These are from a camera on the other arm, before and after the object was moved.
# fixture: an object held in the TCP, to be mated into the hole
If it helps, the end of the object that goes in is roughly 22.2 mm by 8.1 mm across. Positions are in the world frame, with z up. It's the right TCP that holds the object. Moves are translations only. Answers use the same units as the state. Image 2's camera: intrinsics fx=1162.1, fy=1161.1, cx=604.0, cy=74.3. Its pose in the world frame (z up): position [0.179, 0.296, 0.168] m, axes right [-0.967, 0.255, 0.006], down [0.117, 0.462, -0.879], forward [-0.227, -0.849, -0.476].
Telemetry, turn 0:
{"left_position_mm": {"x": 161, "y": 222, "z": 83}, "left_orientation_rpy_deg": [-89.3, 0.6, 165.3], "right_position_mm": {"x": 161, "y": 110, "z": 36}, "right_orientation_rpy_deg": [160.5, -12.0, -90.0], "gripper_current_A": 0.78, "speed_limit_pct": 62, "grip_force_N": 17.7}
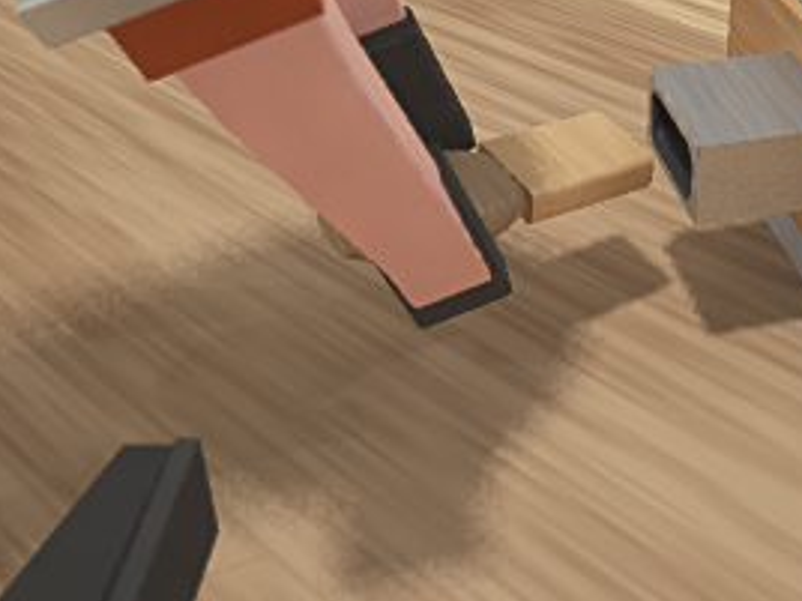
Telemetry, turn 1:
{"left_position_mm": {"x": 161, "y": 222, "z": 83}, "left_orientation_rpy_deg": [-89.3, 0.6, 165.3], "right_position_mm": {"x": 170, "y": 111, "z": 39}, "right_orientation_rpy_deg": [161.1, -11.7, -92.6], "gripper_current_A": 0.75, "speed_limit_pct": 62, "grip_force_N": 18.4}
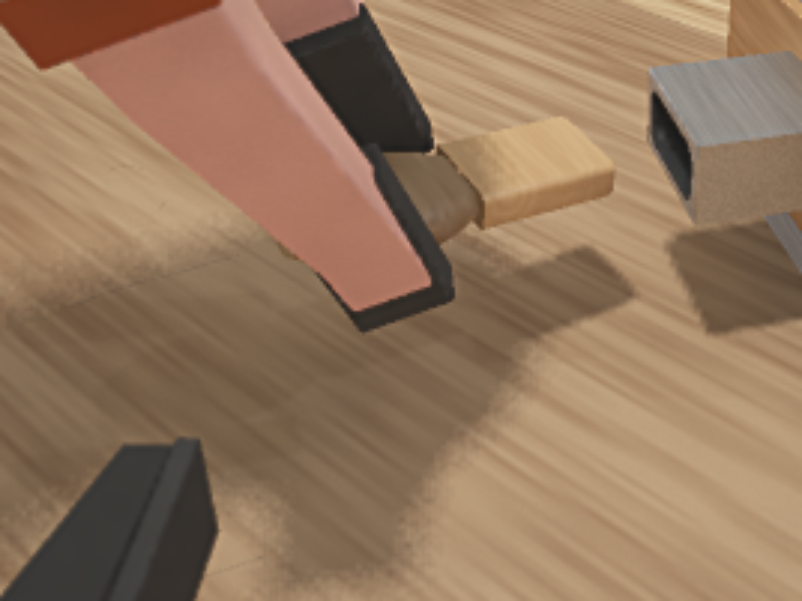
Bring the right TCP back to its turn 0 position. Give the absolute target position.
{"x": 161, "y": 110, "z": 36}
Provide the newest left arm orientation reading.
[-89.3, 0.6, 165.3]
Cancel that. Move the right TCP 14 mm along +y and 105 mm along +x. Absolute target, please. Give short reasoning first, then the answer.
Now at {"x": 170, "y": 111, "z": 39}
Move by {"x": 105, "y": 14, "z": 0}
x: 170 + 105 = 275
y: 111 + 14 = 125
z: 39 + 0 = 39
So: {"x": 275, "y": 125, "z": 39}
